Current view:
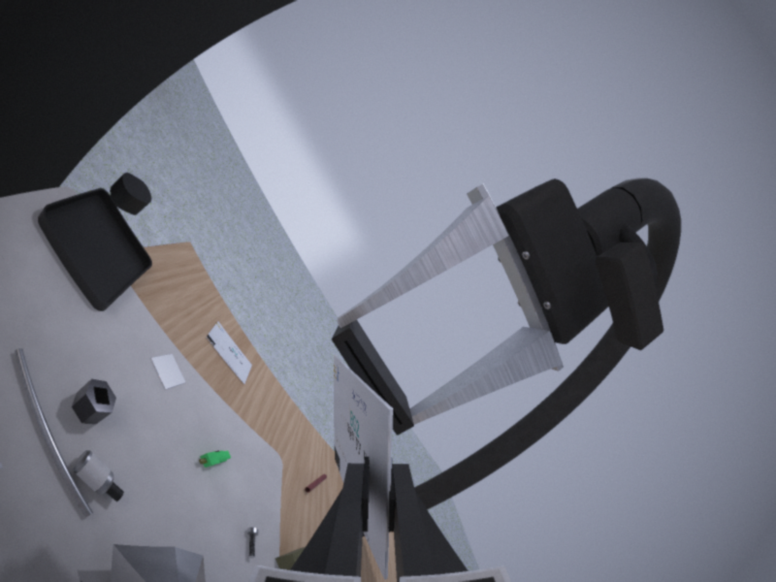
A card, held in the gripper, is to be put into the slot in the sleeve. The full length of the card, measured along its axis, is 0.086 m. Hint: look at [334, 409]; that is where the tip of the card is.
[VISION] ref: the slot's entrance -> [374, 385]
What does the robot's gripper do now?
Swing the card's rear end 13° to the left and 10° away from the viewer, pivoting on its tip. Turn it 34° anticlockwise, as seen from its rear end. Move the card 18.4 mm to the right and 10.0 mm toward the viewer. Then slide it straight in.
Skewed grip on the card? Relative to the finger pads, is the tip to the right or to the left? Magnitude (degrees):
16° left
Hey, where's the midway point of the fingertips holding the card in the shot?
[378, 472]
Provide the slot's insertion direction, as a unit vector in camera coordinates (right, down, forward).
[-0.05, -0.09, 0.99]
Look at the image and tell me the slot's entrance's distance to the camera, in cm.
16.9 cm
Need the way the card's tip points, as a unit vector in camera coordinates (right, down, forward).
[-0.30, 0.05, 0.95]
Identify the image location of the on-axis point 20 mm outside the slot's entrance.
[375, 401]
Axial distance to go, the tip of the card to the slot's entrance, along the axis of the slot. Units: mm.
12.5 mm
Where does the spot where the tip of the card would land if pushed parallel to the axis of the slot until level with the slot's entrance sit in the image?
[336, 398]
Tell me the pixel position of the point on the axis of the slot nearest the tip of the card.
[374, 395]
